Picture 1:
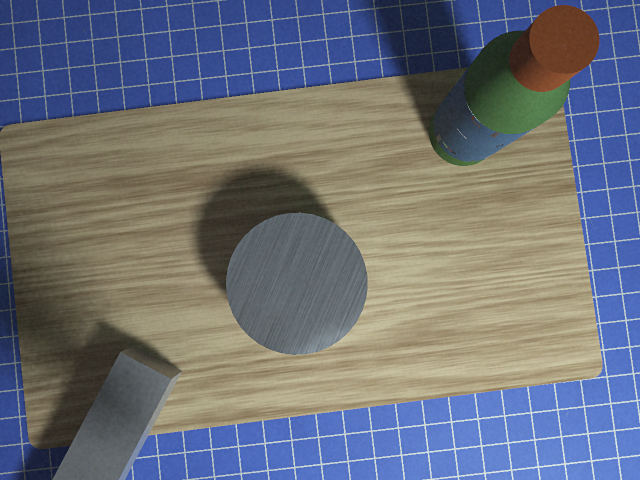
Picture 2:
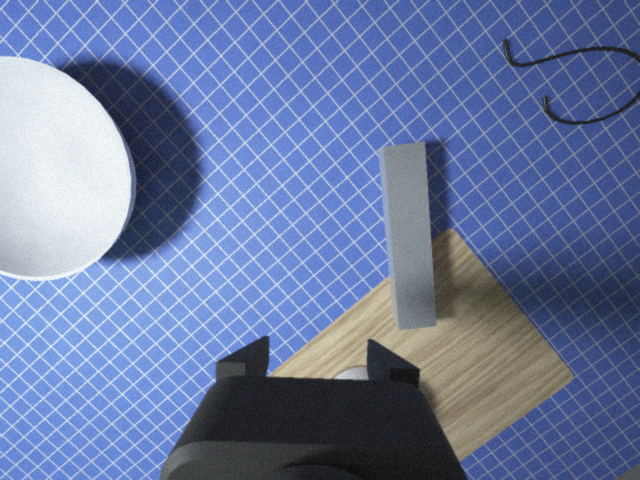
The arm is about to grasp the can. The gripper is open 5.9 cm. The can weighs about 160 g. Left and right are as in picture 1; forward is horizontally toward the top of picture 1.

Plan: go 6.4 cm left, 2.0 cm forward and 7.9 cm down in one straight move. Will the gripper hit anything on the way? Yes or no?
No
